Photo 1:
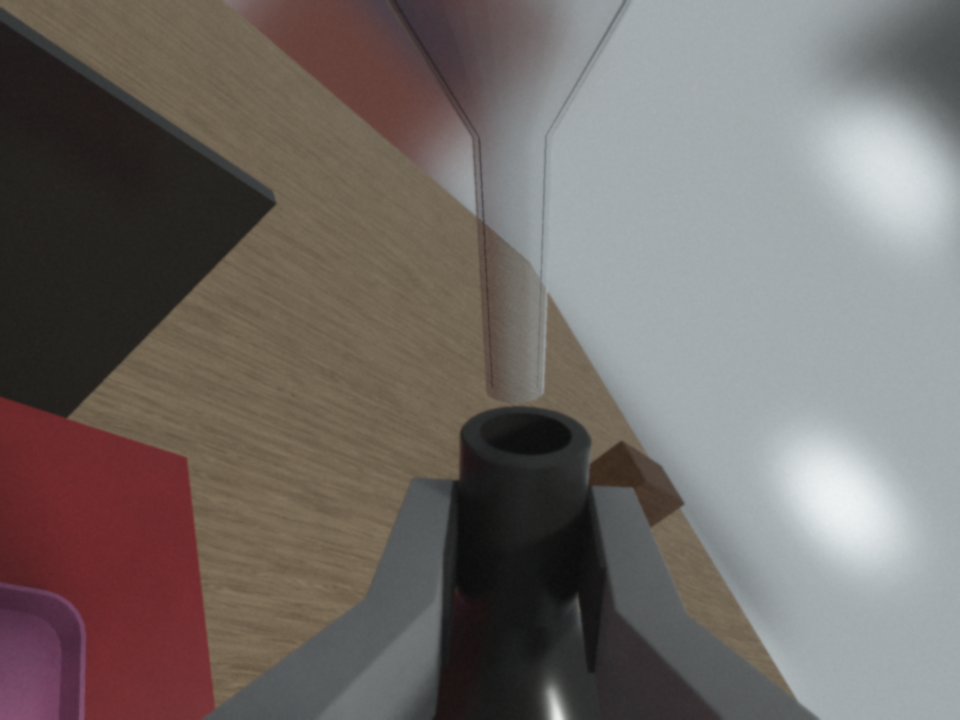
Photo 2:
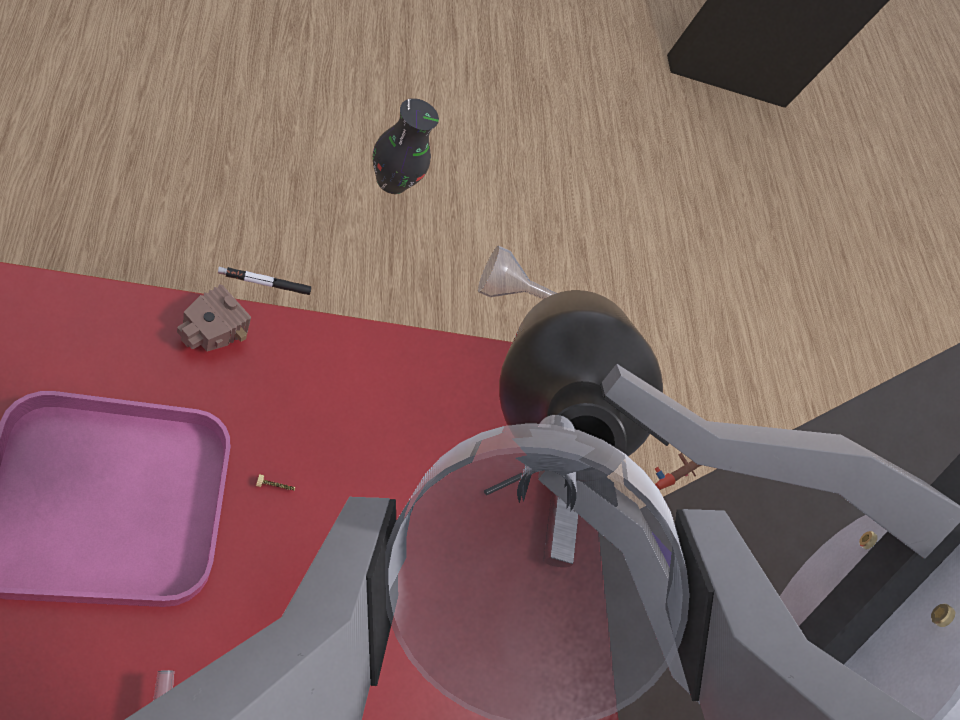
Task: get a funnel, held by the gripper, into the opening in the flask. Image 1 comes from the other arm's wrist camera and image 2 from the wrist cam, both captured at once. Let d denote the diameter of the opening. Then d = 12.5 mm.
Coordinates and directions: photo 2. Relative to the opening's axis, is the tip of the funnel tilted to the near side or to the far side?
near side
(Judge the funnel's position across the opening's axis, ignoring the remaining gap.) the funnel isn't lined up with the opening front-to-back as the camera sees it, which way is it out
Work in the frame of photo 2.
forward, toward the camera
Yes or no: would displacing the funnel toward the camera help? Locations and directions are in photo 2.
No
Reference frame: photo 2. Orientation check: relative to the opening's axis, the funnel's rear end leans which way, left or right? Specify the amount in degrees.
left, 2°
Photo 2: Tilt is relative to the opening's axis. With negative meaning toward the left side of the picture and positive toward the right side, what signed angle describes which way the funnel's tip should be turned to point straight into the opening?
-2°
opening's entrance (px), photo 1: (525, 432)
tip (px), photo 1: (514, 391)
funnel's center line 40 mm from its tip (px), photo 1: (512, 93)
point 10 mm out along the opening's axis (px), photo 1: (529, 364)
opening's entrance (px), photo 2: (586, 443)
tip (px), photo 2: (555, 433)
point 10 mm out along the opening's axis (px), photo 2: (587, 456)
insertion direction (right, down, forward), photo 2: [0.11, -0.16, 0.98]
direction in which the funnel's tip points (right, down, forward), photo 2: [0.14, -0.20, 0.97]
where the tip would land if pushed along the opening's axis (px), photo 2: (556, 429)
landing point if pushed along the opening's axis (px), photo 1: (513, 410)
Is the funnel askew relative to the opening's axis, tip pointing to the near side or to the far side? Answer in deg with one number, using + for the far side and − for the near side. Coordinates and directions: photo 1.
0
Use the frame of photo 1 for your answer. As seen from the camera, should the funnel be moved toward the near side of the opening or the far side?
near
